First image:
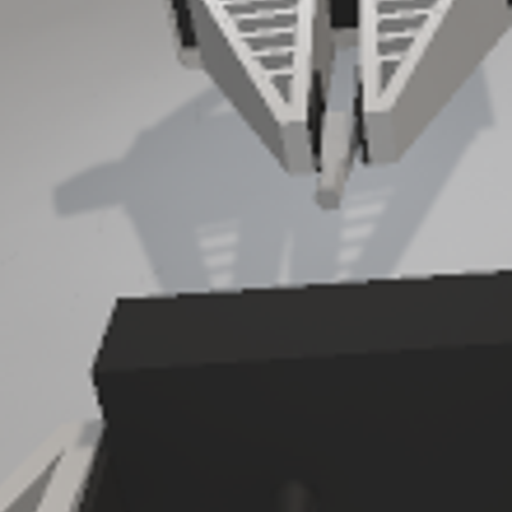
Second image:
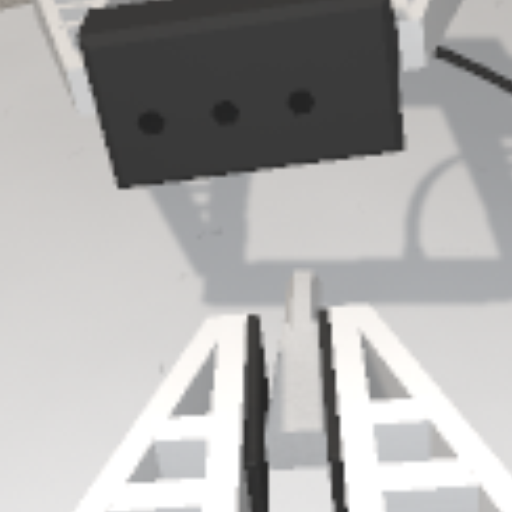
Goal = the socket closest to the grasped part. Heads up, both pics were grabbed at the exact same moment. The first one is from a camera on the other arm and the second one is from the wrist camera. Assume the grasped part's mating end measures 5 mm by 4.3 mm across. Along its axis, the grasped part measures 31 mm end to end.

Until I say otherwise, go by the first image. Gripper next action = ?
Tilt the grasped part's tail end 4 degrees left, pivoting on its tip. Twist it 3 degrees counterclockwise, as seen from its tail end. Shift the grasped part 1.5 mm left. Then slide it straight in.
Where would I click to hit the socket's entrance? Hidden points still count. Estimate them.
(302, 406)
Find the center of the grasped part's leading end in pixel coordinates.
(327, 199)
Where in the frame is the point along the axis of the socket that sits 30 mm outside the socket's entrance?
(312, 280)
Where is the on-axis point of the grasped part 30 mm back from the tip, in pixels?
(342, 127)
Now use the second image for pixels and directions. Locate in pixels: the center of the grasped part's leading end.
(304, 282)
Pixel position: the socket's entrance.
(300, 102)
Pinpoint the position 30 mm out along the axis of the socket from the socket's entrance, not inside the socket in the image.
(306, 182)
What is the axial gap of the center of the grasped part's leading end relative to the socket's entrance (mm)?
56.4 mm
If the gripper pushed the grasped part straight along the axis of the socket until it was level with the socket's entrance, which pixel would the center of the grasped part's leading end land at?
(294, 105)
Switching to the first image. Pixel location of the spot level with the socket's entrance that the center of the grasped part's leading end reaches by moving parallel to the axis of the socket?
(314, 409)
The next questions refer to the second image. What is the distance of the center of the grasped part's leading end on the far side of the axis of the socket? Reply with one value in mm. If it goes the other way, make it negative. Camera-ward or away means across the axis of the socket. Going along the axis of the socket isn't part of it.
0.6
